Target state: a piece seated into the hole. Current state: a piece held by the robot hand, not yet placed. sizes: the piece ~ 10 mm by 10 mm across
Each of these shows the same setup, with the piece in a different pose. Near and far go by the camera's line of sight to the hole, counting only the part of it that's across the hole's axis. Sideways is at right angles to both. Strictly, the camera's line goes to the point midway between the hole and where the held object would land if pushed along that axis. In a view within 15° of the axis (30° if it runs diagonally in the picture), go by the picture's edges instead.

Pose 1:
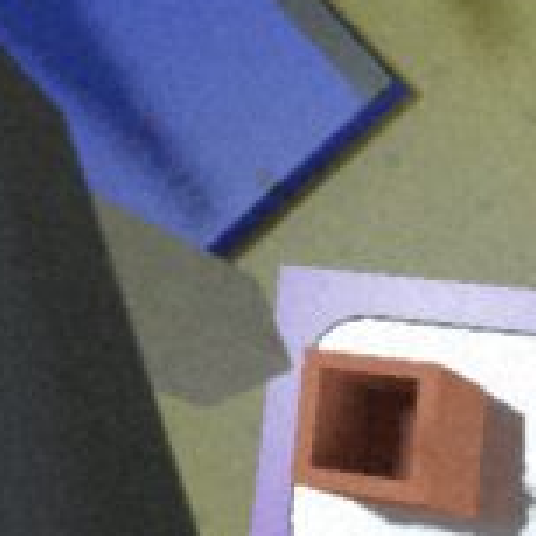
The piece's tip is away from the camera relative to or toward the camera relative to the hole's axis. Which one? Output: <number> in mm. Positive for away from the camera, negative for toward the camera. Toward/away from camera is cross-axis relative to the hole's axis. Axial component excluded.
0.8
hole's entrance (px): (364, 423)
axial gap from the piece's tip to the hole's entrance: 47.9 mm

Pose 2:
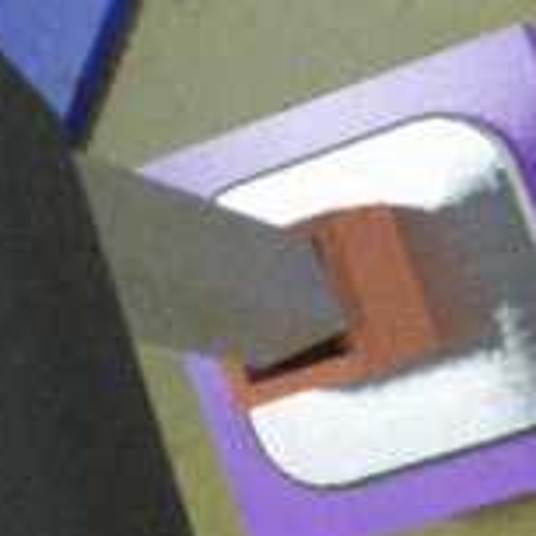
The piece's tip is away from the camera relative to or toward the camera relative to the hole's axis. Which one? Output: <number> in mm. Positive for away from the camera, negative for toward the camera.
-1.5
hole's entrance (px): (281, 312)
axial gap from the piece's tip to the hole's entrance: 3.4 mm

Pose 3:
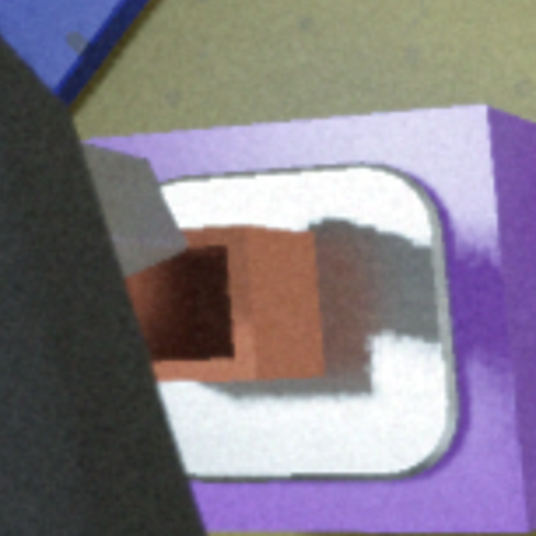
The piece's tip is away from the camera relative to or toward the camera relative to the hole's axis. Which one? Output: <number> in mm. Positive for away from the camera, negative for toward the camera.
1.9
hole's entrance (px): (177, 304)
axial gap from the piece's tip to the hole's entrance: 11.2 mm

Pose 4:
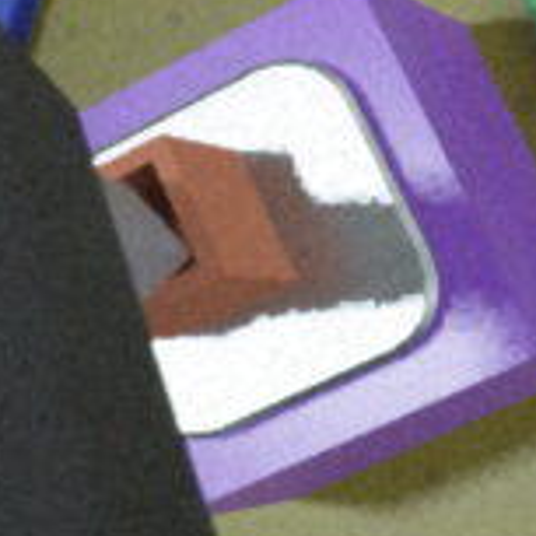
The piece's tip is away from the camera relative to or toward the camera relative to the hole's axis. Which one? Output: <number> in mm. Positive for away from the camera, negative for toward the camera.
-0.9
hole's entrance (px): (126, 236)
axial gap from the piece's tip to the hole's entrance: 3.1 mm

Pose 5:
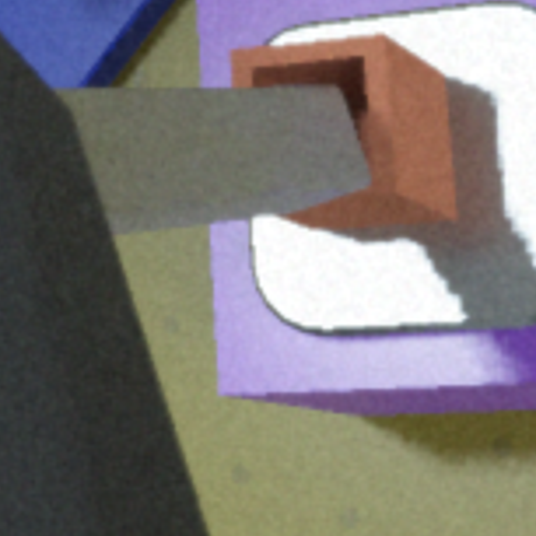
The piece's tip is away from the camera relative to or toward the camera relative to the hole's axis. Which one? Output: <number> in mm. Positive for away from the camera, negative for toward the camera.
-2.7
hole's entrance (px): (310, 118)
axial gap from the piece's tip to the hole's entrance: 4.2 mm

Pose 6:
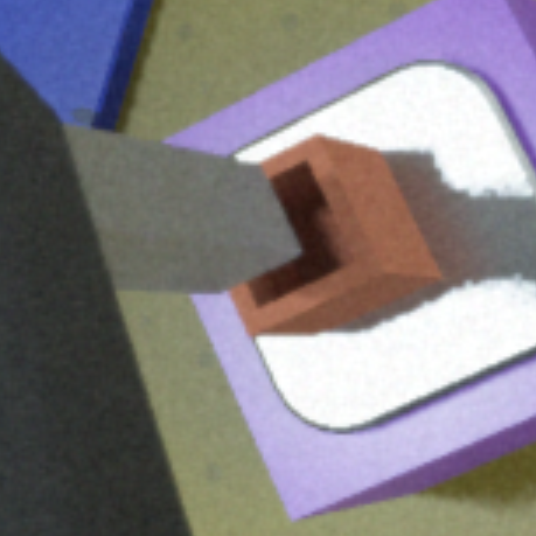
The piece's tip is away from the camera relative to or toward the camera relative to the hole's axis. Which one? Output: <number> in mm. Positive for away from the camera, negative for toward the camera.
0.0
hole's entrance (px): (282, 234)
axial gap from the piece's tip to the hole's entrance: 14.3 mm

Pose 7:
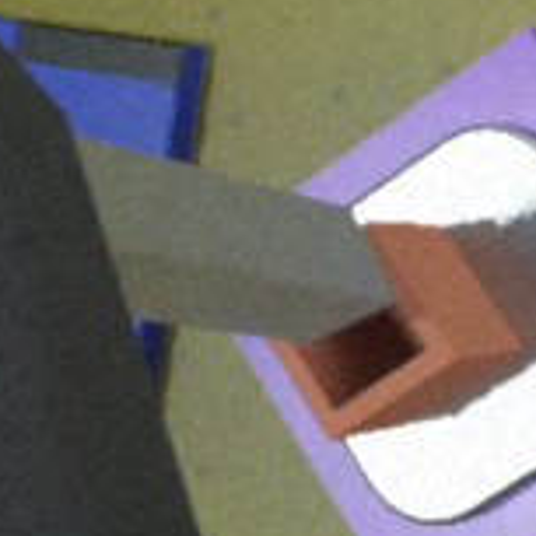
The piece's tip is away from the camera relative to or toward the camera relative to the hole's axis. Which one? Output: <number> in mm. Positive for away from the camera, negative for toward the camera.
-2.7
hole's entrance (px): (347, 330)
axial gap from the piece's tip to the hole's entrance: 11.6 mm

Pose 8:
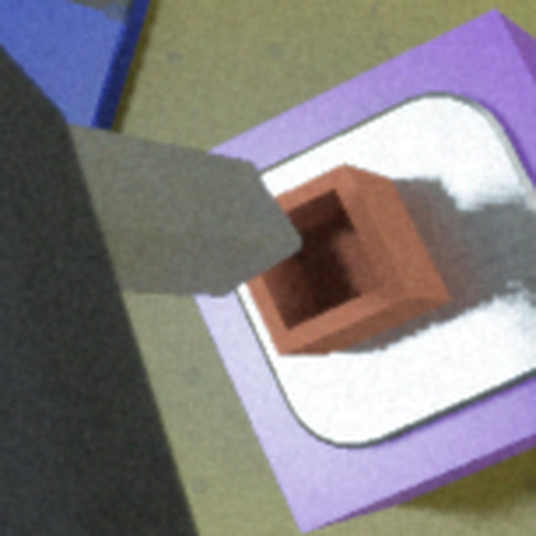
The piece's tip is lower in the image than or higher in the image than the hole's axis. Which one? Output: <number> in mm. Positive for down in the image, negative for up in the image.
-2.0
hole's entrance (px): (310, 259)
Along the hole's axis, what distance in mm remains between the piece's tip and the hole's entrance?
Can't tell exactly from nearly end-on: probably 7 to 33 mm. A side view would help.
